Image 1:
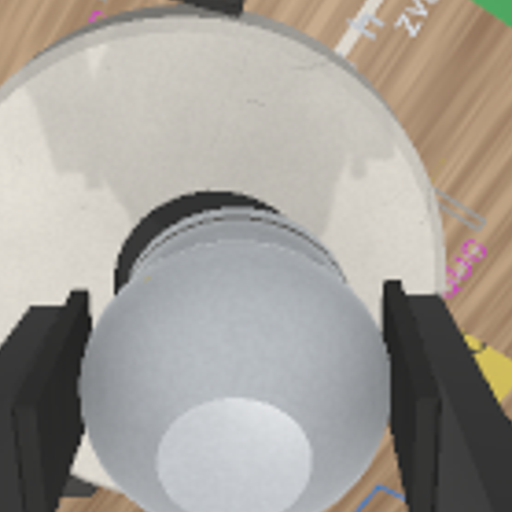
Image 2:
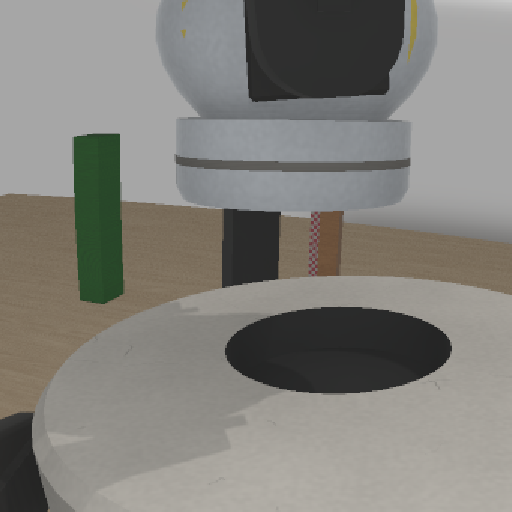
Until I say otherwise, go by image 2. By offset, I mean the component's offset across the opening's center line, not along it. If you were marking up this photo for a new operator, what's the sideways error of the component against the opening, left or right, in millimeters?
Left, 5.6 mm

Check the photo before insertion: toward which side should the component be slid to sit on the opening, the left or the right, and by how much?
The right, 5.6 mm

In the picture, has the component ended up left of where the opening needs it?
Yes

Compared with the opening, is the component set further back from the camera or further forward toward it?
Further back

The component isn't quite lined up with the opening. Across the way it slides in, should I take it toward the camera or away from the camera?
toward

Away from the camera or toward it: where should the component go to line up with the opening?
Toward it

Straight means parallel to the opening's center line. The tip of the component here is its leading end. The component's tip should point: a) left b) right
b
